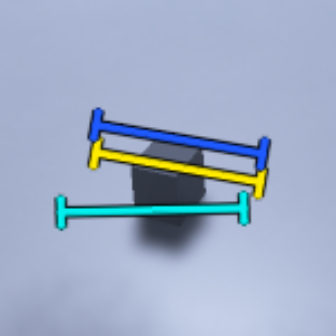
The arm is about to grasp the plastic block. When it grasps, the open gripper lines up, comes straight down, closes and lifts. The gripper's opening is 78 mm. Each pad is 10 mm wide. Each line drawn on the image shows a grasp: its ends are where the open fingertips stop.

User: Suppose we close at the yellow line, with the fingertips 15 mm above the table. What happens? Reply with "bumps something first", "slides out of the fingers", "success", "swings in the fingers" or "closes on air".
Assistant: success
